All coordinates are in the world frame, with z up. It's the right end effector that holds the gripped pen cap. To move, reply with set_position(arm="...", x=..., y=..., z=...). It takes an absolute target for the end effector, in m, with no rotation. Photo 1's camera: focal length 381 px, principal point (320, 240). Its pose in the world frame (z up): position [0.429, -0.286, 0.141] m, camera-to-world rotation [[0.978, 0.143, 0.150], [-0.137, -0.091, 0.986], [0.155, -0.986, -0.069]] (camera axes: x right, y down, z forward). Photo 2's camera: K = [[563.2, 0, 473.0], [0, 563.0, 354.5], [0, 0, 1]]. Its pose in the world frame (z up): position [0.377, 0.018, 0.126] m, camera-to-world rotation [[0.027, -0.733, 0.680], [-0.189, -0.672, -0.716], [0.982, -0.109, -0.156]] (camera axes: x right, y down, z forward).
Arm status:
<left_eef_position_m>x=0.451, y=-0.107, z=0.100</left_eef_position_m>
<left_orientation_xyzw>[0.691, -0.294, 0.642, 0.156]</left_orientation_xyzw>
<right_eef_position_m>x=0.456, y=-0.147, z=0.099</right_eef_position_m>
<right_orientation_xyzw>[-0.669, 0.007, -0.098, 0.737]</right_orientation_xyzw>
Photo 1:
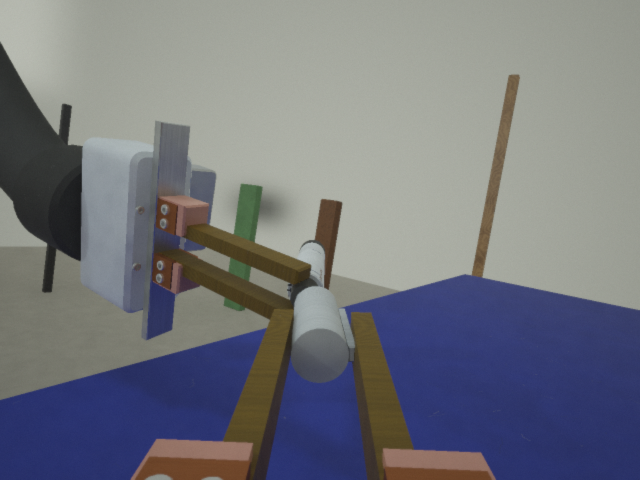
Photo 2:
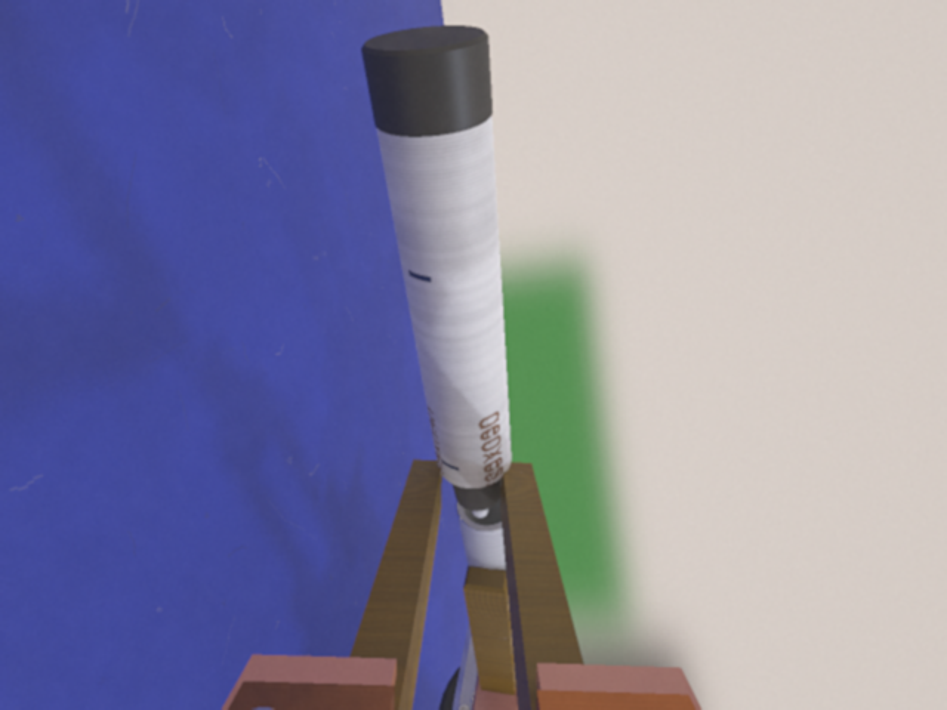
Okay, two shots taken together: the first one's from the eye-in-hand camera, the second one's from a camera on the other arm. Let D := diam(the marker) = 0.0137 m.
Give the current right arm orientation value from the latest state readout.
[-0.669, 0.007, -0.098, 0.737]
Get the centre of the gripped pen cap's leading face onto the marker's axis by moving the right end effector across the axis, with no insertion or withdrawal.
set_position(arm="right", x=0.450, y=-0.146, z=0.097)
